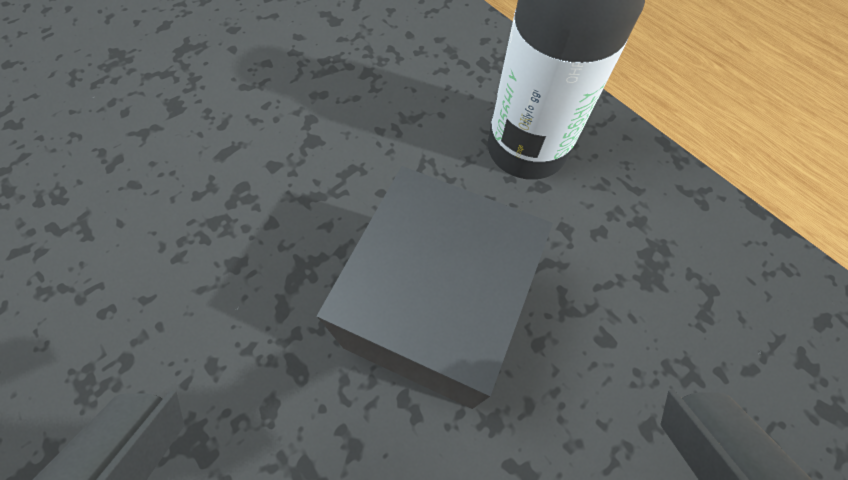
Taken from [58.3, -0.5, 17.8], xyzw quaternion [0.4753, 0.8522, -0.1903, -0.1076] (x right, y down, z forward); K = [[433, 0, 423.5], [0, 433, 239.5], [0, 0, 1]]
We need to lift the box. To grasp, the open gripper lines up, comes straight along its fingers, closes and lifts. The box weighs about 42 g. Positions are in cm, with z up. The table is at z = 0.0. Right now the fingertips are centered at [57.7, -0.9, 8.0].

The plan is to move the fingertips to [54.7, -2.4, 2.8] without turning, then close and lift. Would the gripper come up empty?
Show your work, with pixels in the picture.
Open fingertips: [288, 315] and [577, 315]
Their height above the table: 2.8 cm
Way in: clear.
The fingers overlap it by 3.4 cm from their tips.
Width at the pads: 6.4 cm
Once gripped, the pads press on it about 10° from head-on.
Weight: about 42 g
Center of mass: [438, 291]
The pads can hold that.
Answer: No.
